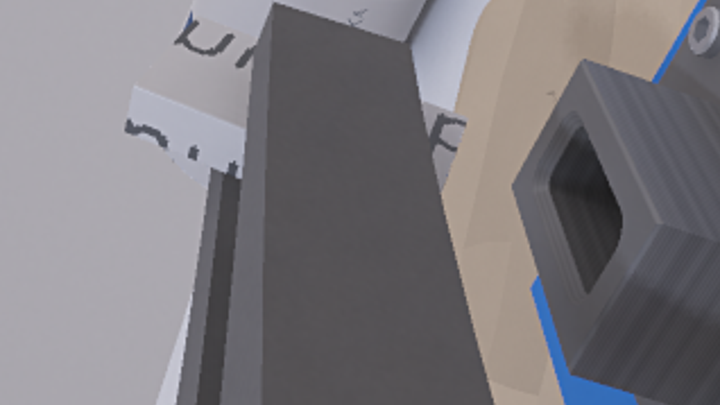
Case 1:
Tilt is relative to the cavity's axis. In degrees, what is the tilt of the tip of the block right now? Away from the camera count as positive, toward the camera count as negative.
-20.0°

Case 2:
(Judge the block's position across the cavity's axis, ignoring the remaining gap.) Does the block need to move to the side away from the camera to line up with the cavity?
Yes

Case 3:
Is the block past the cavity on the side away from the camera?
No

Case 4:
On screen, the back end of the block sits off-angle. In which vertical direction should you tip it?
Down

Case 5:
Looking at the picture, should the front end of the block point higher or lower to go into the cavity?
higher

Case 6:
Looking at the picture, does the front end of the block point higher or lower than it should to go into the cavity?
lower

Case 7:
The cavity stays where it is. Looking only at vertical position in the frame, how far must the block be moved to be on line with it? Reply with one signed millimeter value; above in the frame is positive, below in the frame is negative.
+1.9 mm
